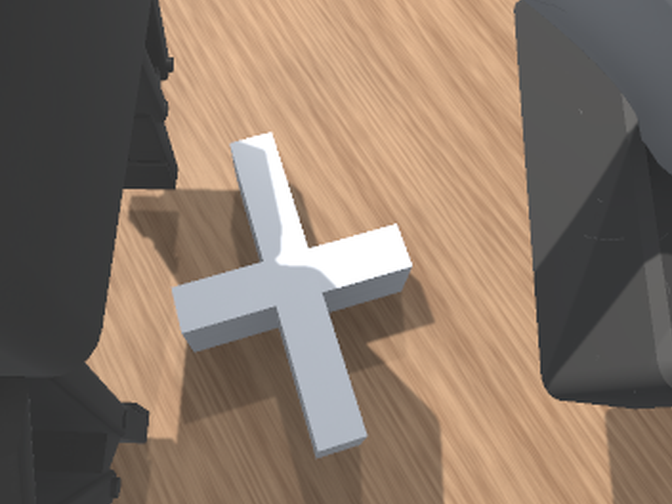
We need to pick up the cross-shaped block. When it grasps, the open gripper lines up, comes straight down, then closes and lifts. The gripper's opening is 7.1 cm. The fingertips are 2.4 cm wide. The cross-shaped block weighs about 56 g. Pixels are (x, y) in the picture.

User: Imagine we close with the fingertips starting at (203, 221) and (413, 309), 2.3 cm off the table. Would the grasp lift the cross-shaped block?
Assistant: Yes.
